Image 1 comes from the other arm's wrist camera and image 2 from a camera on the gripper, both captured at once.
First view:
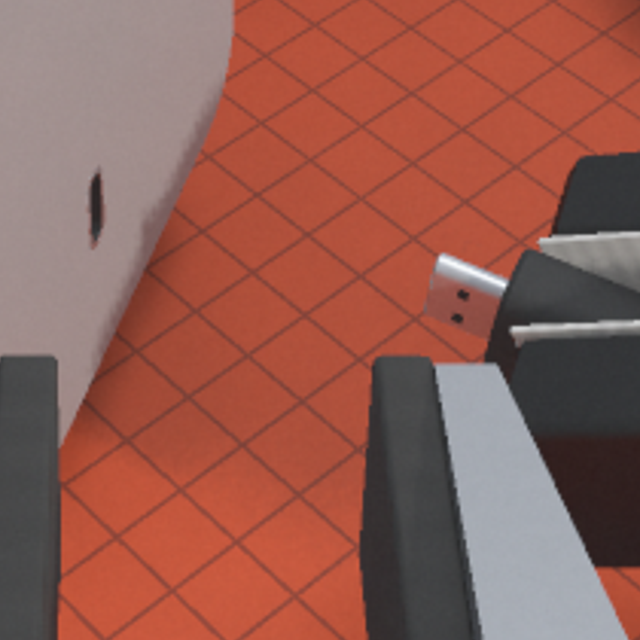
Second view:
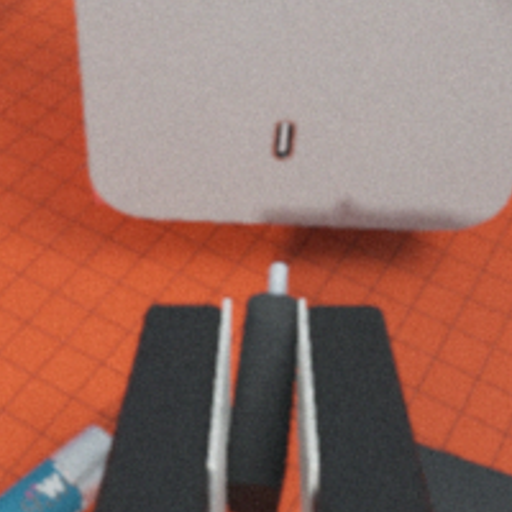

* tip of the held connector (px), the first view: (431, 283)
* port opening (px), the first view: (95, 208)
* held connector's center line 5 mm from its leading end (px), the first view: (481, 303)
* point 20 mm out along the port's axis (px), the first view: (290, 253)
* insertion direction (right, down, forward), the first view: [-0.95, -0.19, 0.25]
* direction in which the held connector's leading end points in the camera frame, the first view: [-0.90, -0.35, 0.25]
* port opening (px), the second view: (284, 140)
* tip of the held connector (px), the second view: (279, 278)
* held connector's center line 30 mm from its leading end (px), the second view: (256, 463)
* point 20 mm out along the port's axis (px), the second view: (286, 221)
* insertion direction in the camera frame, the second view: [0.00, -0.73, 0.68]
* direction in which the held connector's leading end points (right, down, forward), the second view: [0.11, -0.80, 0.59]
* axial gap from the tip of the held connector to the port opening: 34.3 mm
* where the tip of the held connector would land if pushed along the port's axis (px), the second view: (275, 129)
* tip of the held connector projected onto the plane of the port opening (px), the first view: (88, 203)
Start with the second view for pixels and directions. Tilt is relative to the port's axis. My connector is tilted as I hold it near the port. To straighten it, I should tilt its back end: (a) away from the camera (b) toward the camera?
b
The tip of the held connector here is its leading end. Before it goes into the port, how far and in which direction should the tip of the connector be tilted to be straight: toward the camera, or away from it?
6° away from the camera
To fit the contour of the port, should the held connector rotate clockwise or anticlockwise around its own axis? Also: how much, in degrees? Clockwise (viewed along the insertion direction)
clockwise, 4 deg
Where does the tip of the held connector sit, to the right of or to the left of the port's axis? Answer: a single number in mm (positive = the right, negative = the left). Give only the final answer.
-1.5
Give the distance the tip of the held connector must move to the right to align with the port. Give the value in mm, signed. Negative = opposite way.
1.5
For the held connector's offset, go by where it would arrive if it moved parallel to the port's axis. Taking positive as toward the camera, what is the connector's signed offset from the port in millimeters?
+2.6 mm
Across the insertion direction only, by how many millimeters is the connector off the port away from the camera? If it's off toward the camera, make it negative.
-2.6 mm
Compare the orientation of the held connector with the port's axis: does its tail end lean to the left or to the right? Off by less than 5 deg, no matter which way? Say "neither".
left
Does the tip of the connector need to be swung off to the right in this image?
No.
